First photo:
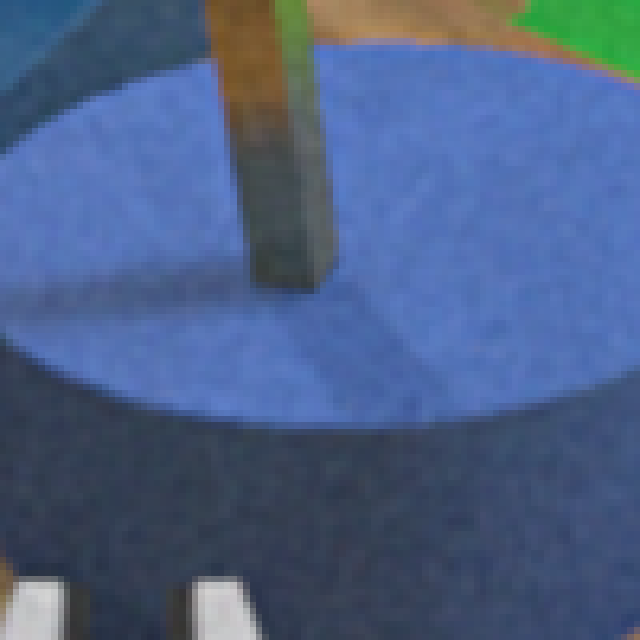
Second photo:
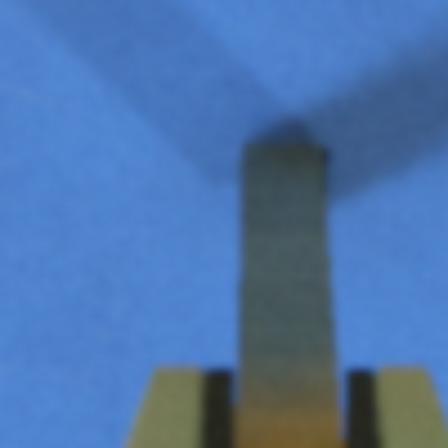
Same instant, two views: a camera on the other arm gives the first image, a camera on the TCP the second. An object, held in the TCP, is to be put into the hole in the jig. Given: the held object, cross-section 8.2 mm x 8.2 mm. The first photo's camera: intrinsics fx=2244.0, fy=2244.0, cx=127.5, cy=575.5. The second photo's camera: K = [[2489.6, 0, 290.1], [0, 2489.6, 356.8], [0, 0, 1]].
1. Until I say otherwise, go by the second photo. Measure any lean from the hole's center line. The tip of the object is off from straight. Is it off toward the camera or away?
away
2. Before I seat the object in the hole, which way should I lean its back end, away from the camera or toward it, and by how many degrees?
Away from the camera, by 11 degrees.
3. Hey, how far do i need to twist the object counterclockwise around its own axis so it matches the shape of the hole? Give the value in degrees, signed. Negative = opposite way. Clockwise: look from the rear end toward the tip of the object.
-2
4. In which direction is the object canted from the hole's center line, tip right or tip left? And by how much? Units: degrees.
1 degree left
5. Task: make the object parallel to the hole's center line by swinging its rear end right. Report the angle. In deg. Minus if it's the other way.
-1
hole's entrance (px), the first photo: [294, 271]
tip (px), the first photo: [296, 268]
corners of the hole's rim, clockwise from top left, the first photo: [275, 249], [341, 260], [313, 294], [246, 282]
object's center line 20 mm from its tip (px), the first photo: [275, 129]
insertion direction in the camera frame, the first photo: [0.08, 0.80, 0.59]
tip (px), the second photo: [281, 180]
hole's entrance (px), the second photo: [287, 182]
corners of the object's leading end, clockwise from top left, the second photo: [241, 142], [322, 142], [321, 218], [241, 218]
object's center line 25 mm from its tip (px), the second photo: [284, 272]
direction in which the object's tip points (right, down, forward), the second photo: [-0.01, -0.40, 0.91]
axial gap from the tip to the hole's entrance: 1 mm
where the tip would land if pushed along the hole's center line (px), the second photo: [281, 176]
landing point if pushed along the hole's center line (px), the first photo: [296, 275]
